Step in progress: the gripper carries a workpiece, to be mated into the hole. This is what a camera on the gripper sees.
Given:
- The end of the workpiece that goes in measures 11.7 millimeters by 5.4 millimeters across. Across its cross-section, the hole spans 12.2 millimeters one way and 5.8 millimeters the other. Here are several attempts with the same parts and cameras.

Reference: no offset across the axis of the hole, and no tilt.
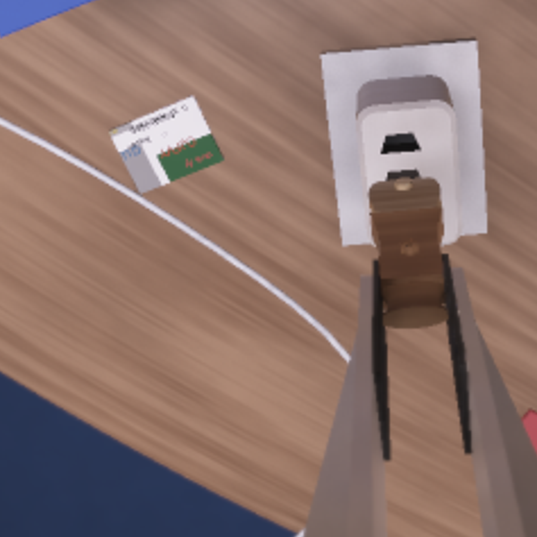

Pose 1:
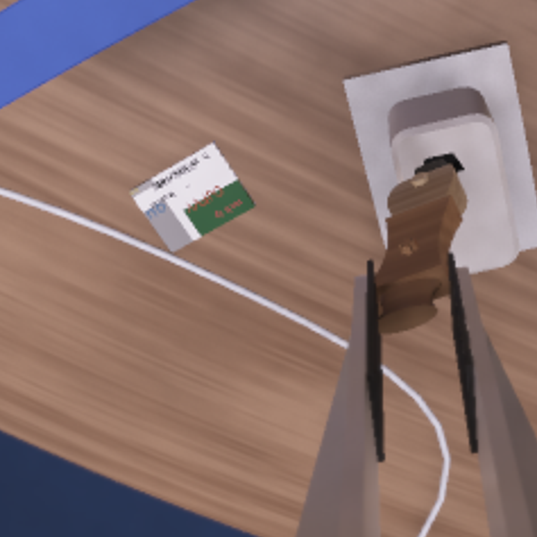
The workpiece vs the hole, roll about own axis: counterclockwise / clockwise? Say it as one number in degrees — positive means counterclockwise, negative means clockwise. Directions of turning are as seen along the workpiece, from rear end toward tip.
12.0
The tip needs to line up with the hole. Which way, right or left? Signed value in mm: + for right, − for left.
2.4
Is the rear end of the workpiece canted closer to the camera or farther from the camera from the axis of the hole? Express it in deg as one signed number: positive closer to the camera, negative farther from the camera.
-1.0
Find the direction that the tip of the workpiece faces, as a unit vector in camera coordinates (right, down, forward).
[0.10, -0.38, 0.92]

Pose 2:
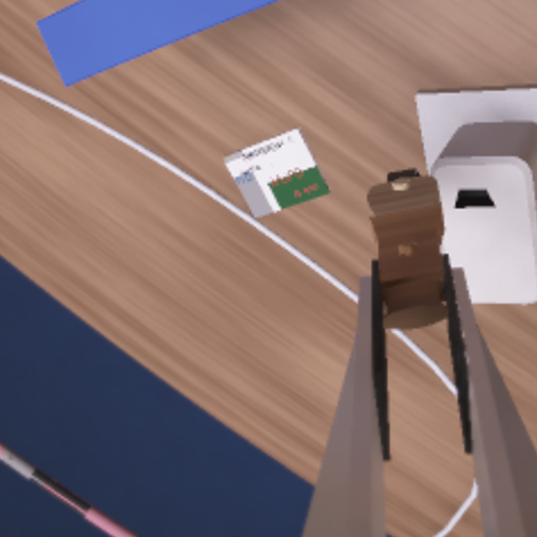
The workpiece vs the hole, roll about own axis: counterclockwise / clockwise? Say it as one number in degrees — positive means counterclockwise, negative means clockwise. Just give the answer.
1.7
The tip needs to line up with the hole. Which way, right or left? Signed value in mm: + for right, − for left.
16.2
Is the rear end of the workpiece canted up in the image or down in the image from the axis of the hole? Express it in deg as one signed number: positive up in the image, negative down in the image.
3.6
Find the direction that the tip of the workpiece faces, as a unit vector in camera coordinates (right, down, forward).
[-0.04, -0.35, 0.94]

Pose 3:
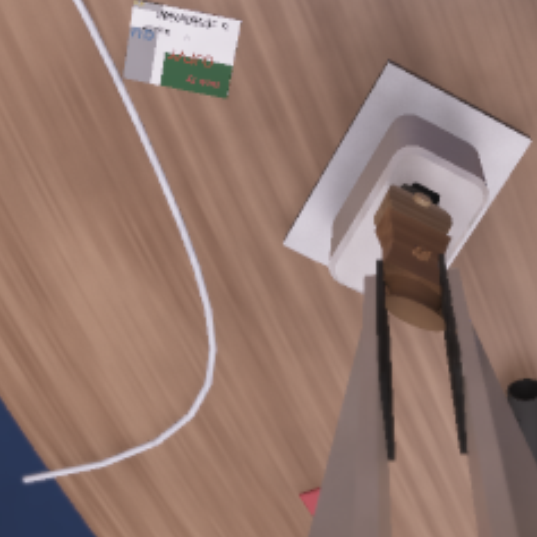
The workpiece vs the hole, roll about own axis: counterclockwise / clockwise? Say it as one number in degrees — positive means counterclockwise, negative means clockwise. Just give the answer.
2.5
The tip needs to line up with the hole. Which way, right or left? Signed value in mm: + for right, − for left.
2.6
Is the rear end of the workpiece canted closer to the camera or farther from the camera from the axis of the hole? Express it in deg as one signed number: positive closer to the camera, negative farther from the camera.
5.5
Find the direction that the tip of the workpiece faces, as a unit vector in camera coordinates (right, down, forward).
[0.00, -0.27, 0.96]

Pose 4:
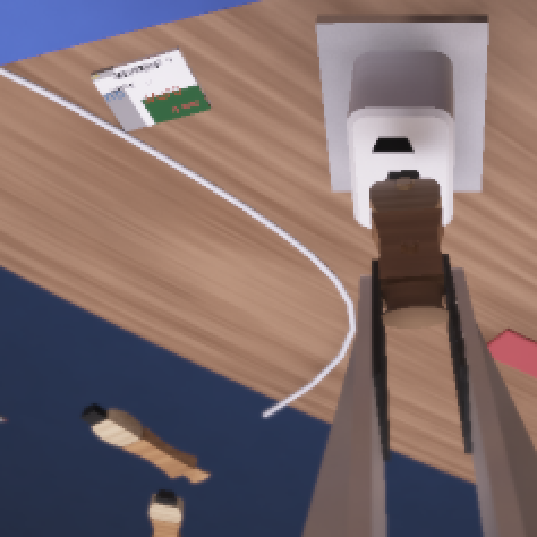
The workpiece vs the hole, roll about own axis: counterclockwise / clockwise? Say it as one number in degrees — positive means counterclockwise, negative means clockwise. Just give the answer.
1.9
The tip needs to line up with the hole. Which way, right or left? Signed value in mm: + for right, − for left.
-3.2
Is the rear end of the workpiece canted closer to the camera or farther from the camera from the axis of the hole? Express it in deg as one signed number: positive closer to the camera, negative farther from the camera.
21.4
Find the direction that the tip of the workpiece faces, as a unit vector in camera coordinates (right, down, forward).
[-0.04, -0.35, 0.94]

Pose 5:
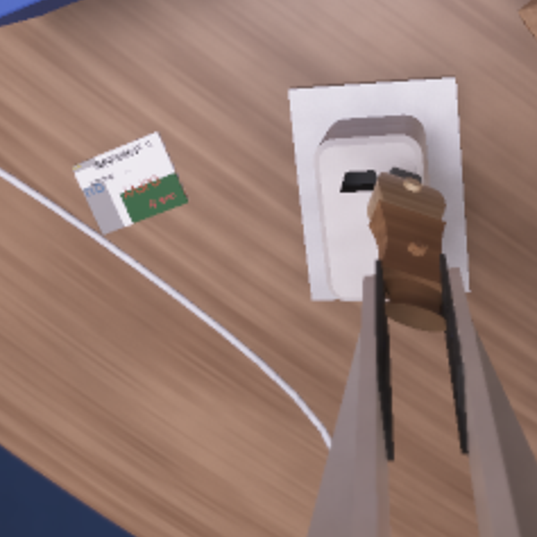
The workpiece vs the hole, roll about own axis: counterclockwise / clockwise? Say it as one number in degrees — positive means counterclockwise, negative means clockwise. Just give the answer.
-25.0
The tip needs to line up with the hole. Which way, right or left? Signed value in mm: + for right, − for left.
-10.8
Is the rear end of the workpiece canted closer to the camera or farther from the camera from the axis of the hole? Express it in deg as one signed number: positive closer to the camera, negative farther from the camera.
-5.1
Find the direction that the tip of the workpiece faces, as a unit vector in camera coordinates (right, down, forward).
[-0.04, -0.35, 0.94]
